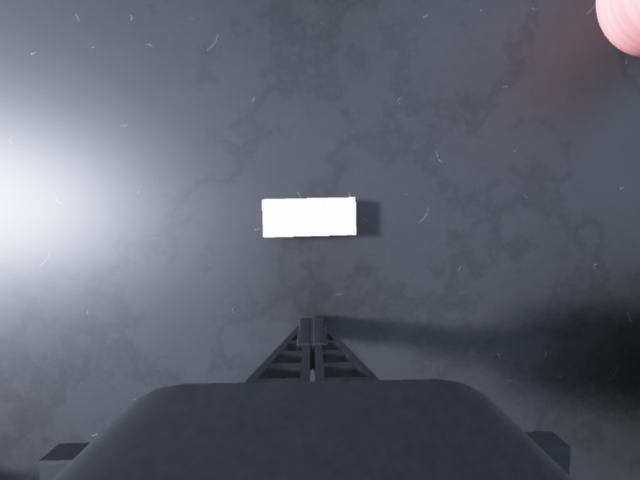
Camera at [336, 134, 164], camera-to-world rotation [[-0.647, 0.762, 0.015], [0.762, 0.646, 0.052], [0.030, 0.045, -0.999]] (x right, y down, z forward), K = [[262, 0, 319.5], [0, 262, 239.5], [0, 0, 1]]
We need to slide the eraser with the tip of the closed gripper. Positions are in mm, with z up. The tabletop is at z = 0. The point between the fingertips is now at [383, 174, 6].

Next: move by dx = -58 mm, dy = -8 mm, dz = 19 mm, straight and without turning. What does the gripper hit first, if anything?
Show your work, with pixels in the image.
Path of the gripper's tip: [312, 328] to [370, 250]
Height above the table: 6 mm to 25 mm
Nothing is in the way.
Answer: Nothing

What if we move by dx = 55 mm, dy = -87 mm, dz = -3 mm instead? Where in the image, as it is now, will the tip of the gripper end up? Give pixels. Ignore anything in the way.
[144, 305]

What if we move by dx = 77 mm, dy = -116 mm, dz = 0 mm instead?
[79, 303]

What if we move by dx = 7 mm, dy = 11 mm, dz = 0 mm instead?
[318, 348]

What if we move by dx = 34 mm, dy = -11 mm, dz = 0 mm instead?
[263, 358]
